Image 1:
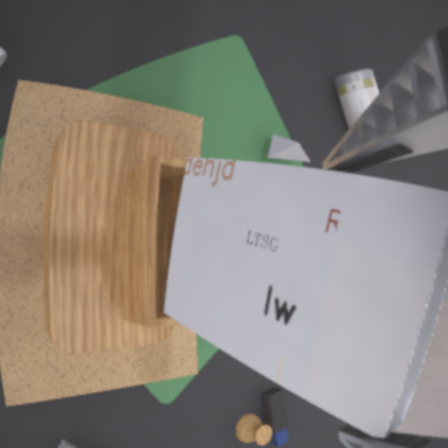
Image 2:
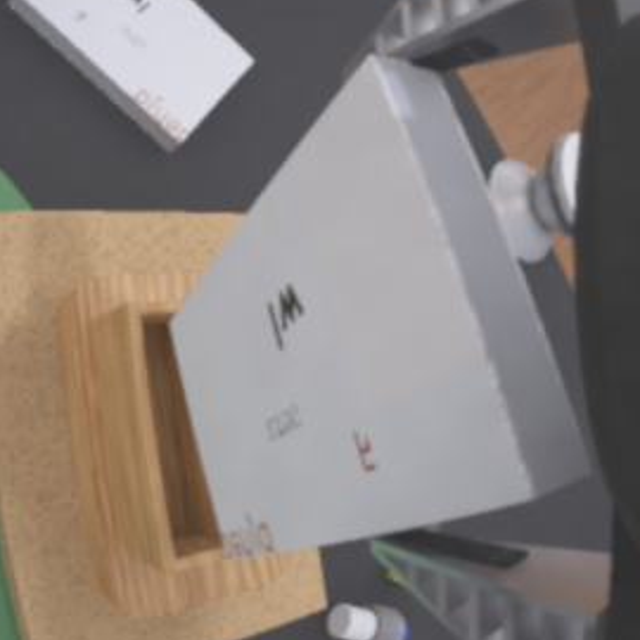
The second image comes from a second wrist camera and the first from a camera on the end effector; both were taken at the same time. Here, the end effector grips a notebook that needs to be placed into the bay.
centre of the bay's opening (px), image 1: (174, 240)
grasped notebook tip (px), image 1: (186, 237)
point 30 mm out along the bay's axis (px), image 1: (207, 235)
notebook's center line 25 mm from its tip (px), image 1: (220, 249)
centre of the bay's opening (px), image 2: (184, 435)
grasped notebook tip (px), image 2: (218, 435)
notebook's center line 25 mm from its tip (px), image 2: (251, 411)
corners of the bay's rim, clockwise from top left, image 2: (141, 314), (196, 311), (229, 546), (176, 560)
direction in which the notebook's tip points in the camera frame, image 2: [-0.49, 0.38, 0.79]
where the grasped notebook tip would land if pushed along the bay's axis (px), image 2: (193, 434)
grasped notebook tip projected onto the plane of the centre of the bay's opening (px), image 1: (169, 240)
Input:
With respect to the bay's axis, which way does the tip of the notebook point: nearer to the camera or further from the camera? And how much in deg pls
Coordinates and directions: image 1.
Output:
3 degrees nearer
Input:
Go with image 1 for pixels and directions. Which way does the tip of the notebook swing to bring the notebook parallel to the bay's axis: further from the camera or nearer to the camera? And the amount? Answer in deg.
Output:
3 degrees further
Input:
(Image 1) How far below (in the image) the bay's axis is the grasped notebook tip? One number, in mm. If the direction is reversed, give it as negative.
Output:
-0.6
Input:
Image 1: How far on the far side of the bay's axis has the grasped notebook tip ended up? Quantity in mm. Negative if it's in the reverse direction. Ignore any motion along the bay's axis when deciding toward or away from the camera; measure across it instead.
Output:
-2.7
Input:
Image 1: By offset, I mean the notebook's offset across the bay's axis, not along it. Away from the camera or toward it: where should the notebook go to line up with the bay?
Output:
Away from it
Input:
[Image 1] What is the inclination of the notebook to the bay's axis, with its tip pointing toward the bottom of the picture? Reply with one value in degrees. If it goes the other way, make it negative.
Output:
-16
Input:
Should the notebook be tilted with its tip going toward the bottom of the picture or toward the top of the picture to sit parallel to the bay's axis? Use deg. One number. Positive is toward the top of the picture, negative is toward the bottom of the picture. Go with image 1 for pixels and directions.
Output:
-16
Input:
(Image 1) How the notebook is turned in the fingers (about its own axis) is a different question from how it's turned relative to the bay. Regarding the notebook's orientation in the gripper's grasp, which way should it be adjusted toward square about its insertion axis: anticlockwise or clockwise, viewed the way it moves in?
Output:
Clockwise
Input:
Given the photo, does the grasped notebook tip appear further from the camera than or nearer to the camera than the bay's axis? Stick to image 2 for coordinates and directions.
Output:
further
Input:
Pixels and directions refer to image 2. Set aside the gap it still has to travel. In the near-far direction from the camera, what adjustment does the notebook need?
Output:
Move it nearer the camera.
